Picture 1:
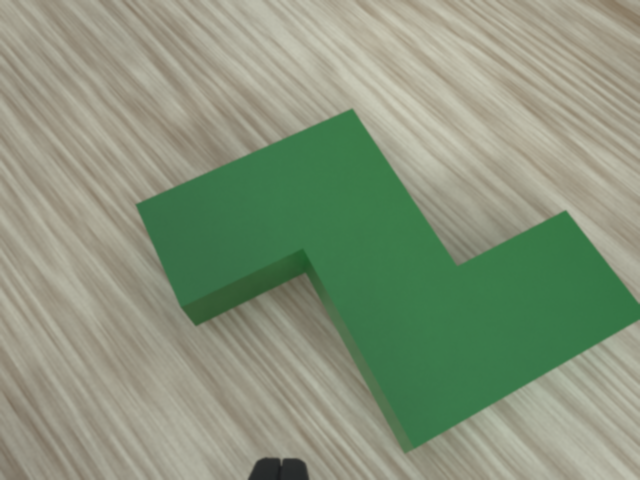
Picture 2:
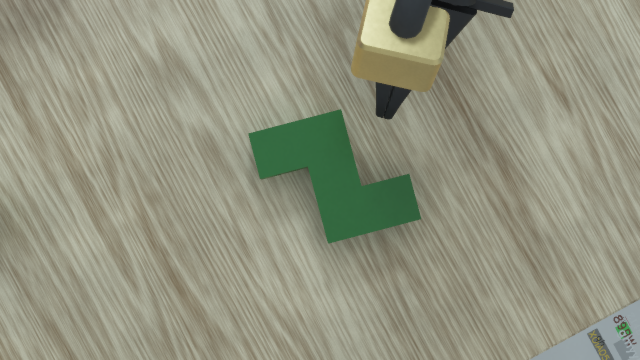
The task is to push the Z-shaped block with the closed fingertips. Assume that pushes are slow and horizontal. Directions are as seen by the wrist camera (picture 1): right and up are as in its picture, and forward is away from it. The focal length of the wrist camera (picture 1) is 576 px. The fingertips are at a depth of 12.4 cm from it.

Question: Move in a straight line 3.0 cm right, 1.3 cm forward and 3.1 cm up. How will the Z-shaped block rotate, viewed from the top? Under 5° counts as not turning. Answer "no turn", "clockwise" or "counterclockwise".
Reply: counterclockwise

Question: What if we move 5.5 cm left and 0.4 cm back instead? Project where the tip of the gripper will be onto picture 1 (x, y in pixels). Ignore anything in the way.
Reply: (17, 473)

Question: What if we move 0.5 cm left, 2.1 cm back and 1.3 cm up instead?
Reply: (243, 437)

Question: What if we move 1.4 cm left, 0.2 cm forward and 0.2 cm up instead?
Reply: (220, 451)
